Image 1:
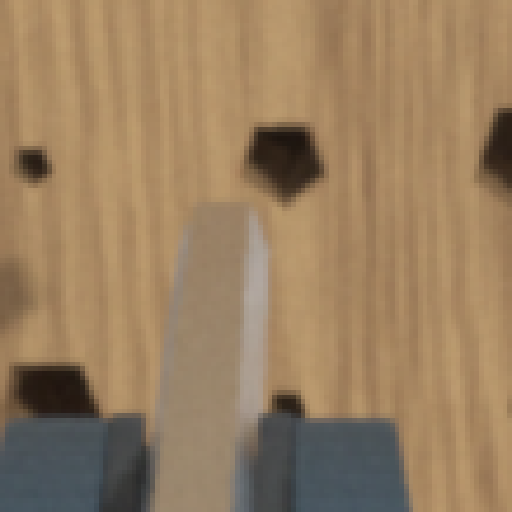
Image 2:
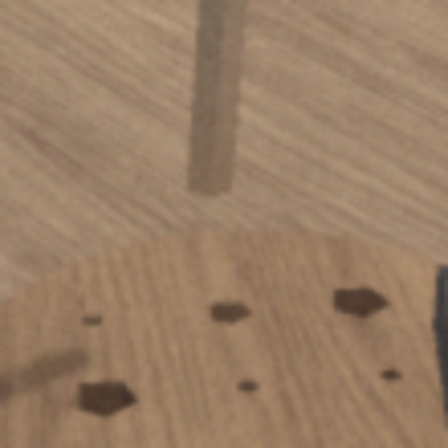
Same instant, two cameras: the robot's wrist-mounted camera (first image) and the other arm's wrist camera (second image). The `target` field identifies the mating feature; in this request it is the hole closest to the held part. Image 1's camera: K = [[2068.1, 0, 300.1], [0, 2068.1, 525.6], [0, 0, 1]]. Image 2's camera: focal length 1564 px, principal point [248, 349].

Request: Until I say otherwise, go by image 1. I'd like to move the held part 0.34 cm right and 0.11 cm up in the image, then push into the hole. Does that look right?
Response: Not yet. Swing the held part's back end 3 deg left and 6 deg up in the image, pivoting on its tip. Then make that move, and push it straight in.
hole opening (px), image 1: [280, 163]
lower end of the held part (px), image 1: [223, 238]
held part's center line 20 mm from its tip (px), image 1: [214, 327]
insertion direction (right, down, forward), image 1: [0.05, -0.37, 0.93]
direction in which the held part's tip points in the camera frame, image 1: [0.00, -0.47, 0.88]
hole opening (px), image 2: [226, 311]
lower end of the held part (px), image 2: [208, 185]
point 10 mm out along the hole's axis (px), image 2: [227, 263]
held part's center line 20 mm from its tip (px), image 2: [216, 82]
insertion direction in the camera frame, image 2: [-0.01, 0.85, 0.53]
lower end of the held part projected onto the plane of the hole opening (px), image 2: [209, 315]
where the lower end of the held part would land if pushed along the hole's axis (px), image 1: [246, 174]
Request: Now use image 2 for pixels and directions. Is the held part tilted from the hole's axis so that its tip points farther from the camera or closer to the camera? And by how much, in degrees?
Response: 6 deg farther
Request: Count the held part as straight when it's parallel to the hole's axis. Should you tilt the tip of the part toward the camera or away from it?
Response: toward
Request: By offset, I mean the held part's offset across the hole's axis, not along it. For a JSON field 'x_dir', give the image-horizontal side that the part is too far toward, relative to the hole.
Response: left
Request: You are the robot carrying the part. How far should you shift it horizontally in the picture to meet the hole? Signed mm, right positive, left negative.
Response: +3.2 mm
